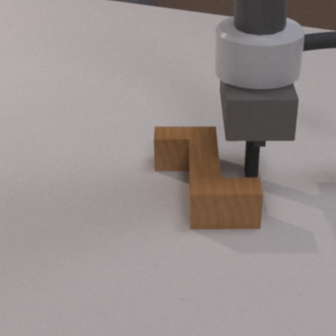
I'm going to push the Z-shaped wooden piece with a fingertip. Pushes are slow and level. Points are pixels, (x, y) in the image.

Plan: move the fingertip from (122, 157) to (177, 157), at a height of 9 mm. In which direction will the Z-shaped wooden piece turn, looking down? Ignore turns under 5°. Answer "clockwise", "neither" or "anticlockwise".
clockwise
